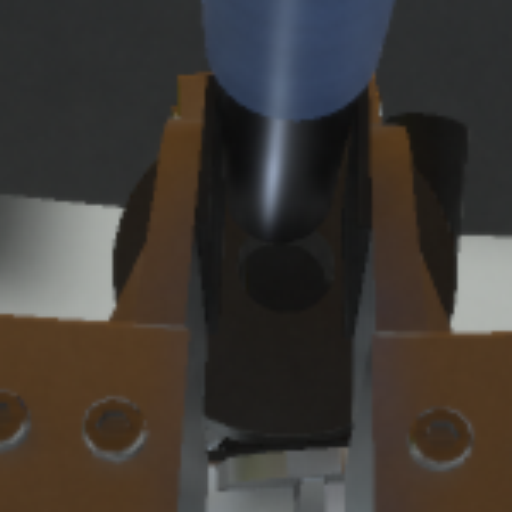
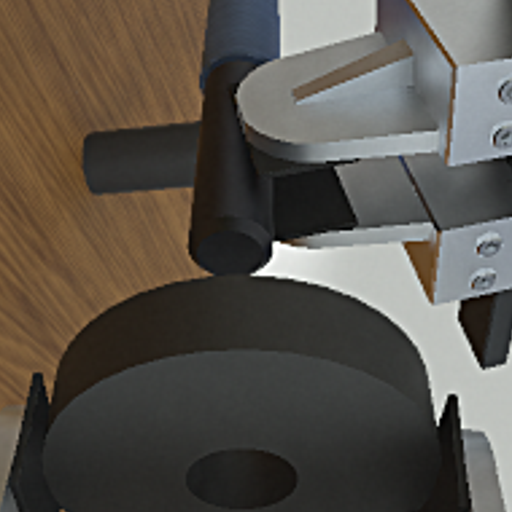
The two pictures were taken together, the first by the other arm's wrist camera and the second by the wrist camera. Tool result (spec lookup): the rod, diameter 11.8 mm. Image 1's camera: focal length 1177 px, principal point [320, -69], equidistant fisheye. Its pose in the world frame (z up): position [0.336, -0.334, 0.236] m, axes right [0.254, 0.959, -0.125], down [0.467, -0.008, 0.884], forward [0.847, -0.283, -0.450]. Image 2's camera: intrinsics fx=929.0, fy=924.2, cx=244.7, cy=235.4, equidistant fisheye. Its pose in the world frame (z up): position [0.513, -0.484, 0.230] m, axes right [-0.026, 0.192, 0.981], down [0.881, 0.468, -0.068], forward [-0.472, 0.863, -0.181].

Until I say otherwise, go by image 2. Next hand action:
Tilt the held spacer's back end 2° to the far side, pivoting on its leading end. Shift the held spacer 2 mm left and 2 mm to the near side. Then slide it straight on.
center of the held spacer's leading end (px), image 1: [286, 265]
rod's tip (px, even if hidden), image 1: [278, 195]
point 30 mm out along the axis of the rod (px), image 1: [272, 260]
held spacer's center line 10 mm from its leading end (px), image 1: [281, 285]
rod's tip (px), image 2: [230, 255]
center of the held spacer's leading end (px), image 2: [241, 407]
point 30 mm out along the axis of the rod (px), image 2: [220, 438]
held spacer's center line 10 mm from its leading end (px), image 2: [241, 476]
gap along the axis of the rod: 24 mm
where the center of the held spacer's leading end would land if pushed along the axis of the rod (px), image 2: [246, 263]
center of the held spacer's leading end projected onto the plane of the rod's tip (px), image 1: [294, 213]
